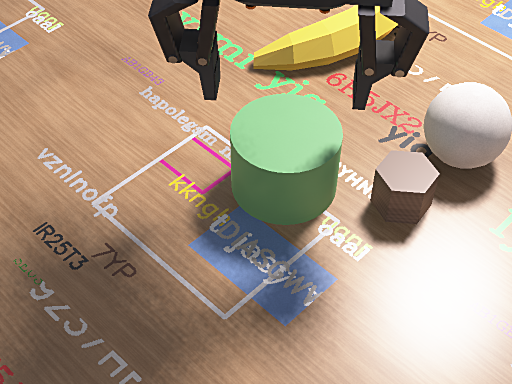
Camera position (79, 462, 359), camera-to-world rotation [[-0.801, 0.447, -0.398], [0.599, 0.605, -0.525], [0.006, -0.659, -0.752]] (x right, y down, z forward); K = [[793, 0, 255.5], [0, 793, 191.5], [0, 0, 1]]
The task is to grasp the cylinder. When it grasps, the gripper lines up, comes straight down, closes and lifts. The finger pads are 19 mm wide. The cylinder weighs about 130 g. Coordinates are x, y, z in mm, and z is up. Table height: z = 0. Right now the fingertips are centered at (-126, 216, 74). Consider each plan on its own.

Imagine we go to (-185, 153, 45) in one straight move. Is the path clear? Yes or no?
Yes

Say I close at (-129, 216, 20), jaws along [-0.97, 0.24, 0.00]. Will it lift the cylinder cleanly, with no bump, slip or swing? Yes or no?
Yes

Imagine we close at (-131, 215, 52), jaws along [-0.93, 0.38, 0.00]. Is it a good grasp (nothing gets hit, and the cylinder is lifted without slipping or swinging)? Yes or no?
No

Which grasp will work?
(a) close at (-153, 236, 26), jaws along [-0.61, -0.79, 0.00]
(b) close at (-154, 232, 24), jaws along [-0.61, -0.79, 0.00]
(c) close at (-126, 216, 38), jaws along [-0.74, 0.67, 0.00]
(c)

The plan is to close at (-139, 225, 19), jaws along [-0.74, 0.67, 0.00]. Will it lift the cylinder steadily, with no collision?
No

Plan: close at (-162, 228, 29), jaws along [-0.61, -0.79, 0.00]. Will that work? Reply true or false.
false

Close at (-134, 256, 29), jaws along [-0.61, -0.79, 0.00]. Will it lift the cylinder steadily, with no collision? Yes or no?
No

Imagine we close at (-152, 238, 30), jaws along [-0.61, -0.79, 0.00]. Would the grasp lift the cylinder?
No.

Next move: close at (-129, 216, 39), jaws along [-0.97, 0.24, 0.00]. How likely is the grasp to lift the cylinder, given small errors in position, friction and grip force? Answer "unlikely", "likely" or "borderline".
likely
